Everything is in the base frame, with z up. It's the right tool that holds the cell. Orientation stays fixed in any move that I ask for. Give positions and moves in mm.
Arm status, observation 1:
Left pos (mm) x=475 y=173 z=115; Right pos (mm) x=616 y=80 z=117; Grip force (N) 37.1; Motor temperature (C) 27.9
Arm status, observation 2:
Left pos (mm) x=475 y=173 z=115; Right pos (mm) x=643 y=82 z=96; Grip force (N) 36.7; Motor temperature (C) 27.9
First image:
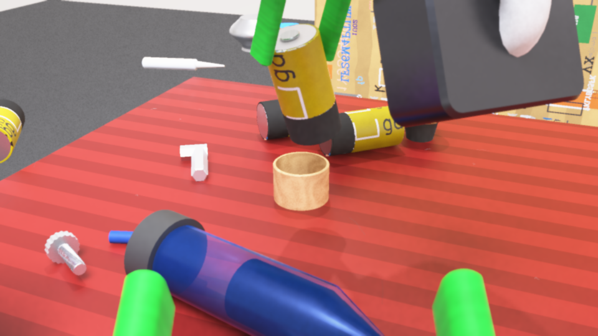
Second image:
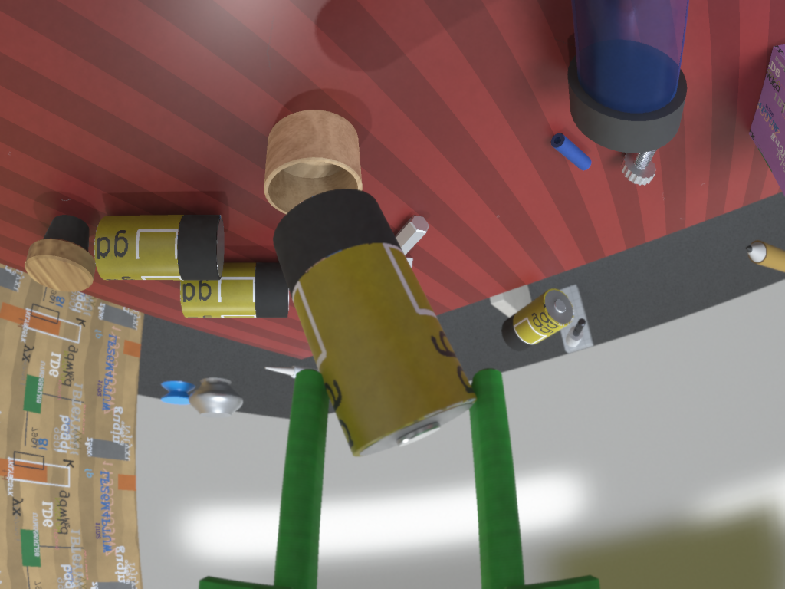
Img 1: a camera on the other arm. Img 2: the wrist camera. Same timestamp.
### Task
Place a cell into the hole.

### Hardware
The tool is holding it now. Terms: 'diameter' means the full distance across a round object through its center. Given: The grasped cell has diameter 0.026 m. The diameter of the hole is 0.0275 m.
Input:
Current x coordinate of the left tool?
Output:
475
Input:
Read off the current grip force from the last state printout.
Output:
36.7 N
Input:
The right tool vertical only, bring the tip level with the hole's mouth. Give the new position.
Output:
x=643 y=82 z=68
